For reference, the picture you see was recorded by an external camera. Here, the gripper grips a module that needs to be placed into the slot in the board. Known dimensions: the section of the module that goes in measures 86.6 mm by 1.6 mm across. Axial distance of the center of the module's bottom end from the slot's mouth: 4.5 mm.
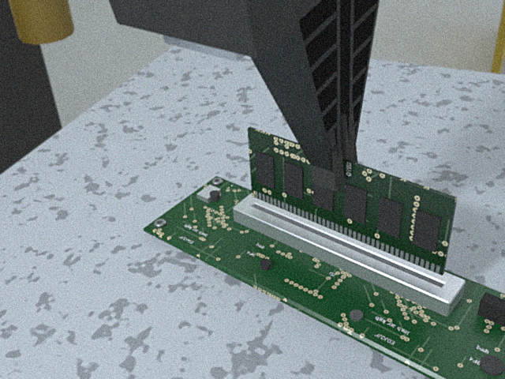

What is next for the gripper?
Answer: It's lined up and straight, so guide it straight in.

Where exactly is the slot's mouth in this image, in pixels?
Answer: (338, 240)

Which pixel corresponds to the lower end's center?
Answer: (339, 231)

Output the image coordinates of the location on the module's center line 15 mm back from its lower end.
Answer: (340, 201)

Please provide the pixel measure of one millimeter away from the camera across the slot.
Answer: 1.6

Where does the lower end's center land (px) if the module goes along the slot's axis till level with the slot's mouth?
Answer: (338, 240)
